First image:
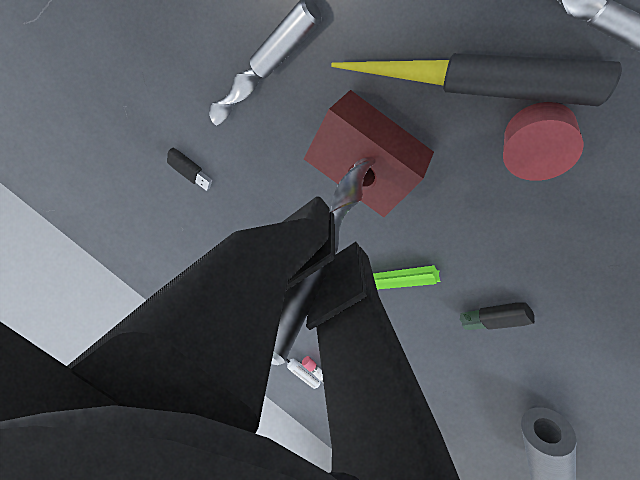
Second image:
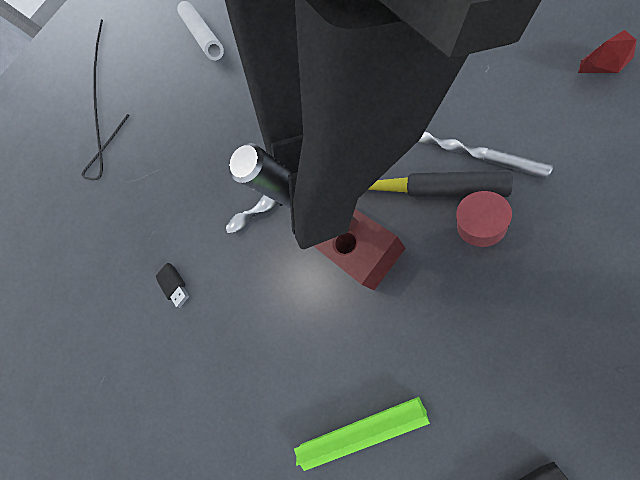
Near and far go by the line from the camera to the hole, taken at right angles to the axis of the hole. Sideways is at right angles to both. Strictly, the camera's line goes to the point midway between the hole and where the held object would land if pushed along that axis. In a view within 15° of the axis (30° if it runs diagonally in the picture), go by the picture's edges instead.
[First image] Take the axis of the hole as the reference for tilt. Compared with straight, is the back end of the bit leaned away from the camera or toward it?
Away from the camera
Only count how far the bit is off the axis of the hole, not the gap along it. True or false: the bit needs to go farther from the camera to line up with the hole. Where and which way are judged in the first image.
True
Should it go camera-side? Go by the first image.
No.
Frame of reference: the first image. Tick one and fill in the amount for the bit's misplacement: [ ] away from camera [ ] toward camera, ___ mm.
Toward camera, 9.2 mm
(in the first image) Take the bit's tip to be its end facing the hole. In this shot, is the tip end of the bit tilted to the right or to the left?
It's tilted to the left.
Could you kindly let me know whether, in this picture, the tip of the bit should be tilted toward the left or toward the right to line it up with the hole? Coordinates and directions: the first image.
The tip should be tilted toward the right.
